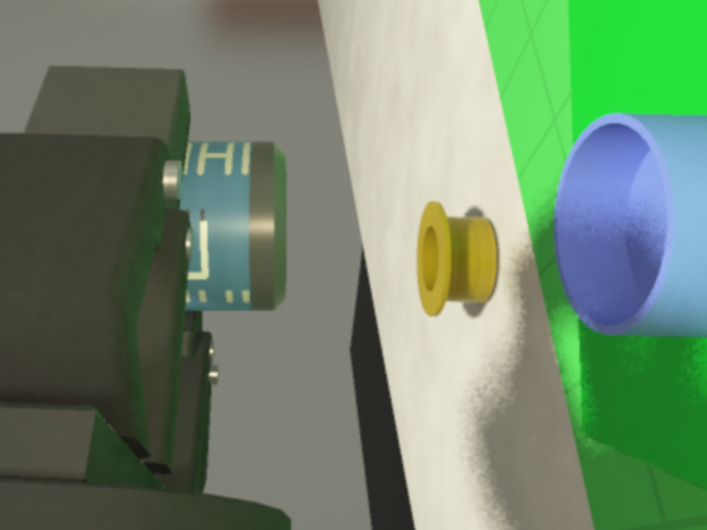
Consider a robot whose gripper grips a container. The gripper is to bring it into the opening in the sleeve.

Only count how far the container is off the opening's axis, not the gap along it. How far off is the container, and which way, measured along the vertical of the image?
1.7 mm toward the bottom
